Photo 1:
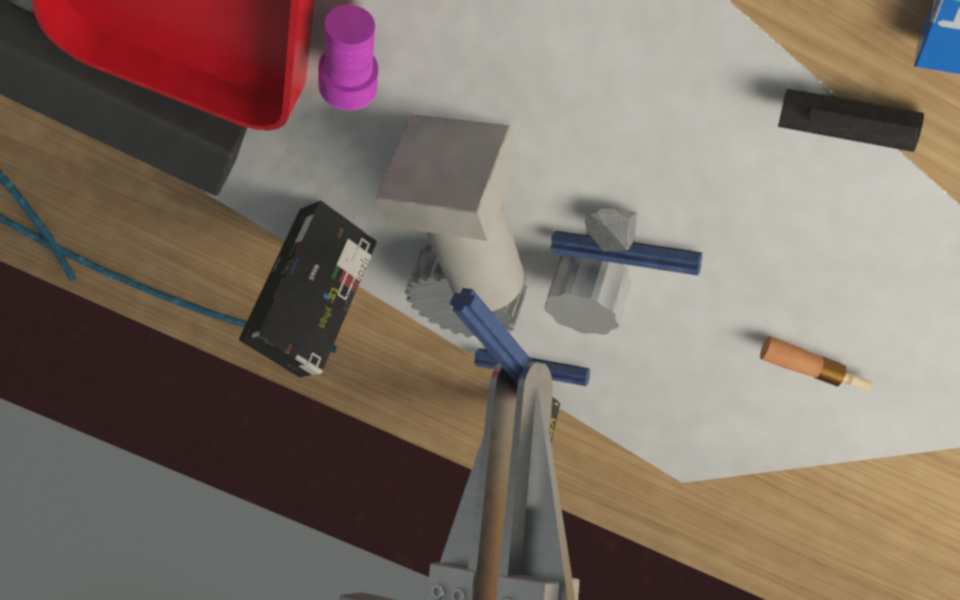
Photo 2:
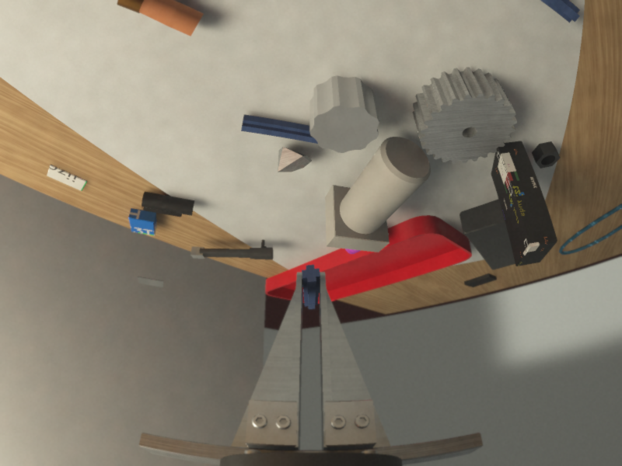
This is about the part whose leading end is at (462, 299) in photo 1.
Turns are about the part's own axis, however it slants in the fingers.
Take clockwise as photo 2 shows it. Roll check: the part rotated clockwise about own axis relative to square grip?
No
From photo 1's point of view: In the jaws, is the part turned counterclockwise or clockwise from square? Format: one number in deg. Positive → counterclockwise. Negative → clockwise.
-6
